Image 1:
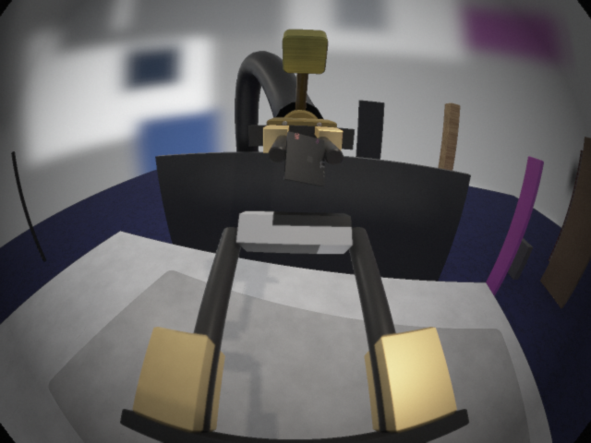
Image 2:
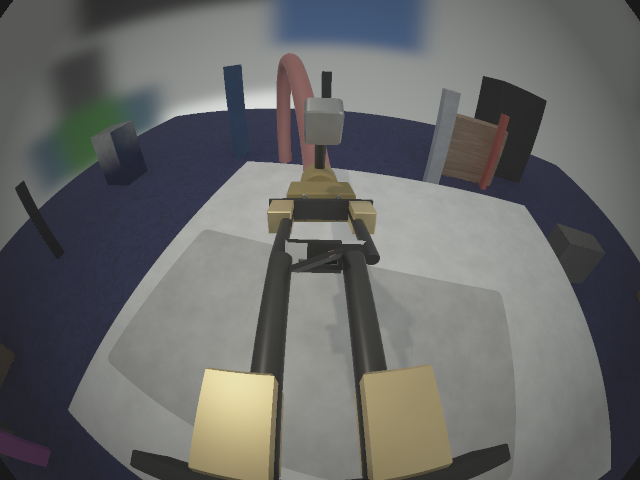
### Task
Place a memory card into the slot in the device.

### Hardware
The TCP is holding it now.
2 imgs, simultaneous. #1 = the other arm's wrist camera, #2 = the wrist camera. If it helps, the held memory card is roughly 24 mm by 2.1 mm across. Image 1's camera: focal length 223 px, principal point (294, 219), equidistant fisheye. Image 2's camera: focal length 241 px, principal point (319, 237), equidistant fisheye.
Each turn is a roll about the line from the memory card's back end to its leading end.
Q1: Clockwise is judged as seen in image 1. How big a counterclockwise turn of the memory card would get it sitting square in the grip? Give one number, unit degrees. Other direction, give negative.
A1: 19
